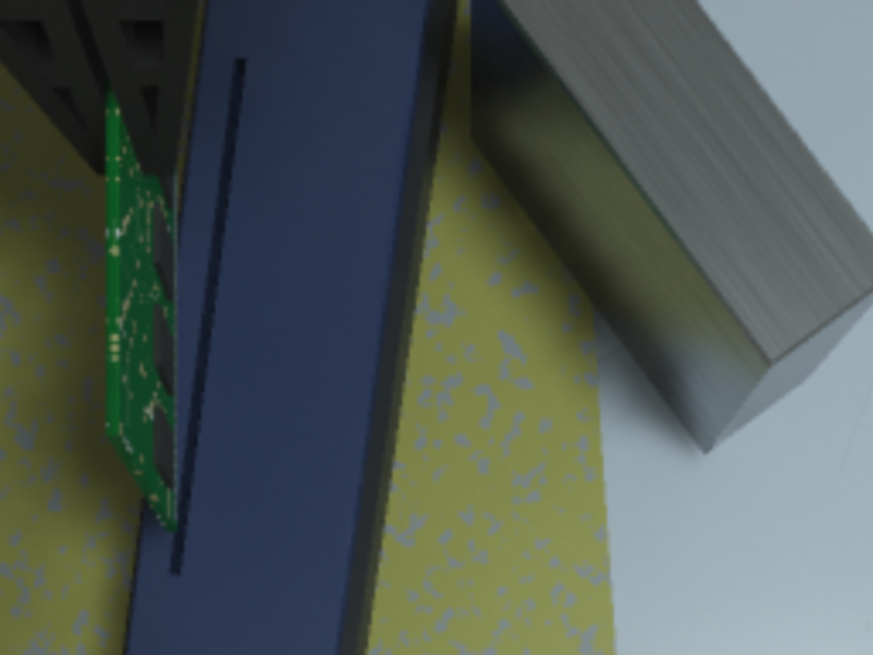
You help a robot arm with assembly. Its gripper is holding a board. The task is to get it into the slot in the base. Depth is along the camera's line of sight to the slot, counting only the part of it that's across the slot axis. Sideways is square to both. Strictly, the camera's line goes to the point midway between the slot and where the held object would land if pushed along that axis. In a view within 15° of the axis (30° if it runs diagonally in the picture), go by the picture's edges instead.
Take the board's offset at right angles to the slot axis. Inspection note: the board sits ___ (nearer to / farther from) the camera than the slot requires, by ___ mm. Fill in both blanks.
Farther from, 5.6 mm

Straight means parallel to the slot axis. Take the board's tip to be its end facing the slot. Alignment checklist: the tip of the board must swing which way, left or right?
right

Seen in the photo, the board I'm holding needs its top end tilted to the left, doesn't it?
Yes

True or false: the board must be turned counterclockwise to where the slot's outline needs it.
False
